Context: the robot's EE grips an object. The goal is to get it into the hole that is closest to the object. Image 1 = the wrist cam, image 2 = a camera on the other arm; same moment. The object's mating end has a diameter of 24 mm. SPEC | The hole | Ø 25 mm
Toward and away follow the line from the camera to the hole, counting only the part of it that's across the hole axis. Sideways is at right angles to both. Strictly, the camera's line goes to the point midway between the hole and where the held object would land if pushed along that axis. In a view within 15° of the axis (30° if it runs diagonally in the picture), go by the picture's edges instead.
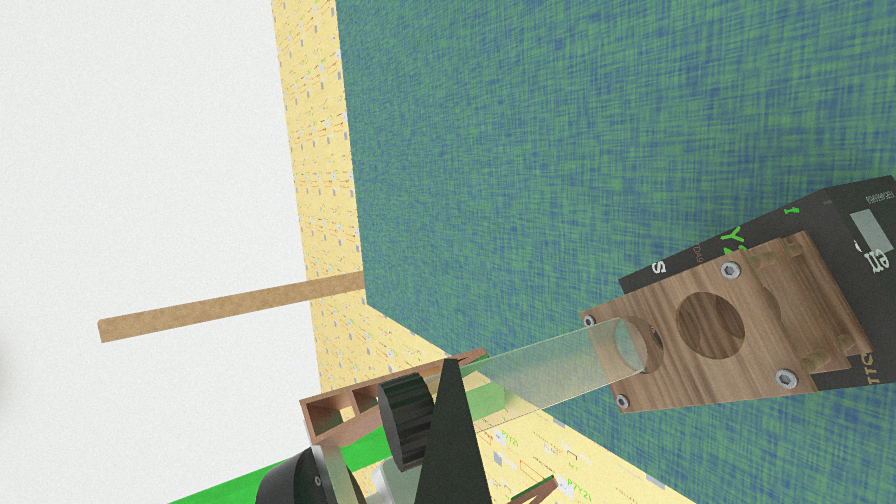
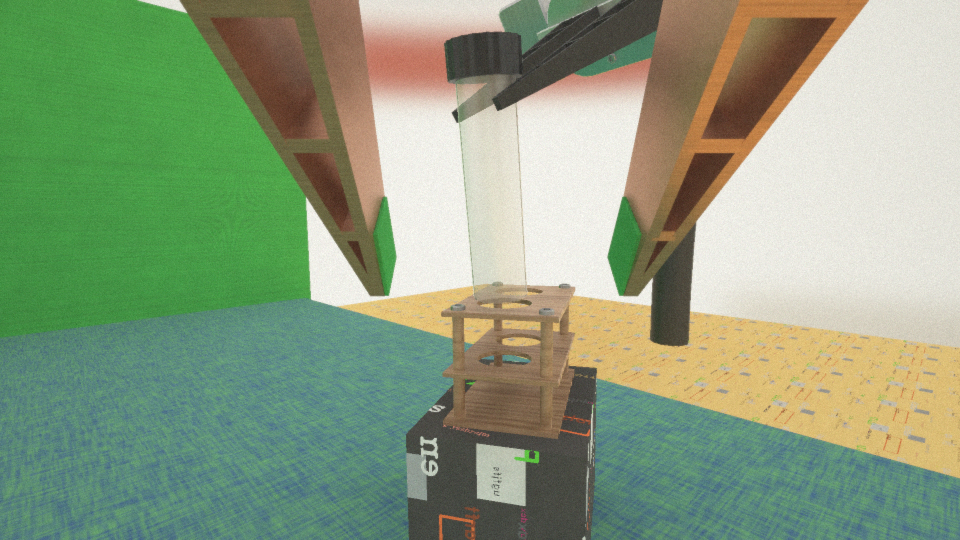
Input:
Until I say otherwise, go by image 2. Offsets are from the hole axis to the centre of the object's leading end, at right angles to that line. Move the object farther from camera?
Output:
Yes
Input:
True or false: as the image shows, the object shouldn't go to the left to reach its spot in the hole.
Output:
True
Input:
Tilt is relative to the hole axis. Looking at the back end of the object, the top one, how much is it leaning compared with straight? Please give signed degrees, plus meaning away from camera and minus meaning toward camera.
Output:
-10°
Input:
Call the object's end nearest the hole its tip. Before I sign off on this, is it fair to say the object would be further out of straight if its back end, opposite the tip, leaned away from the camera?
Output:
No
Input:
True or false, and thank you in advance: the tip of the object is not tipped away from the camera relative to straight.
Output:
False
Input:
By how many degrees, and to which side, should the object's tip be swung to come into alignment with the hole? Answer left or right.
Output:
4 degrees, left
